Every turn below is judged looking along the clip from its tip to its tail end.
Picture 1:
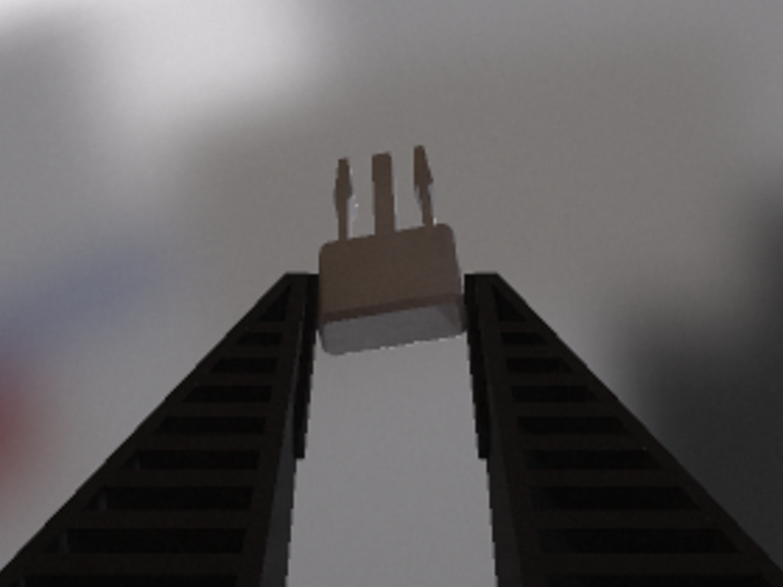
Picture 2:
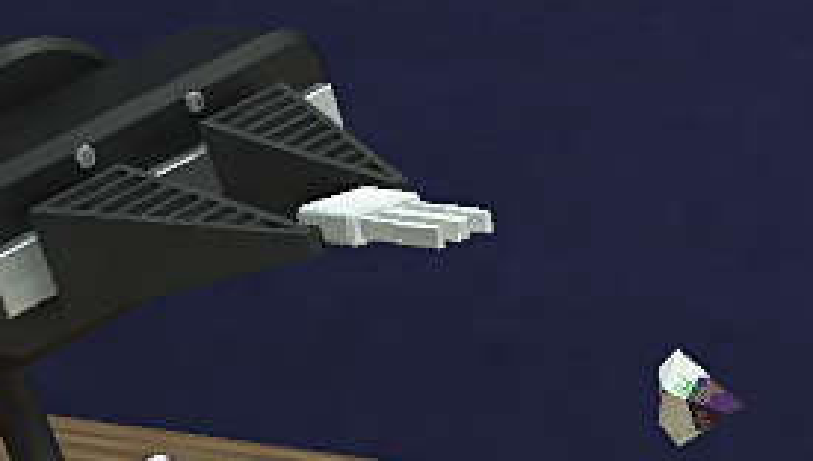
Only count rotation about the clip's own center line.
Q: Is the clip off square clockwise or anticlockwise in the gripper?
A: clockwise
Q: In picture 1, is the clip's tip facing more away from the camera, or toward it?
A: away
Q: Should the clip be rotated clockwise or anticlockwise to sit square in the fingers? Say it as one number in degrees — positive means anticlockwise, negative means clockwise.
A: 10
